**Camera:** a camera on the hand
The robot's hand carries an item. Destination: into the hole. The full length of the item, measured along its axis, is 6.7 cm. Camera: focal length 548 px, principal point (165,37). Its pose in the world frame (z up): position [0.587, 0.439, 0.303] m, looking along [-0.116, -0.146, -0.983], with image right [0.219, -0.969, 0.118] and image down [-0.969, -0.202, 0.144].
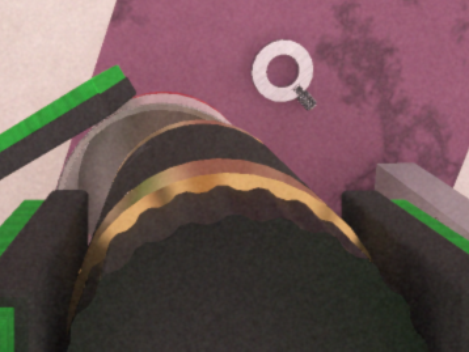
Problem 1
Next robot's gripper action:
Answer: Move the item 0.0088 m left. Then push it straight in.

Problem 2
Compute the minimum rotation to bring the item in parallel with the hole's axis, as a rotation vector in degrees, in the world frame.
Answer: [0, 0, 0]

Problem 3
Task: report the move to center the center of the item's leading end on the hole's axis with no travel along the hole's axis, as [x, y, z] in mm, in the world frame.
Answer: [-4.7, 7.7, -0.6]

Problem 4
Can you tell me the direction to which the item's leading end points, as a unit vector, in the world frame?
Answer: [-0.13, -0.14, -0.98]

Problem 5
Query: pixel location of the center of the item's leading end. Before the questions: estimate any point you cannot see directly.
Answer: (200,211)

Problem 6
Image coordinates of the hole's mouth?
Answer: (162,211)

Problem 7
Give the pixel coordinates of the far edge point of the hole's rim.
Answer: (171,313)

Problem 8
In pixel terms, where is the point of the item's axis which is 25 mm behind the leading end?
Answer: (210,253)

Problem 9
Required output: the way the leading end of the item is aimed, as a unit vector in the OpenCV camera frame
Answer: [0.00, 0.01, 1.00]

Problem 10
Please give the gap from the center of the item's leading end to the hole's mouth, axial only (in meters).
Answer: 0.0091

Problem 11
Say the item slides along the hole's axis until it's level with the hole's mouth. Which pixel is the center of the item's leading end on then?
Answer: (198,199)

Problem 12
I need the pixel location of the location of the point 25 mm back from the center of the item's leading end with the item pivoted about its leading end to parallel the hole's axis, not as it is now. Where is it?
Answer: (209,253)

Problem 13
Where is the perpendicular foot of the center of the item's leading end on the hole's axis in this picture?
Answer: (162,223)
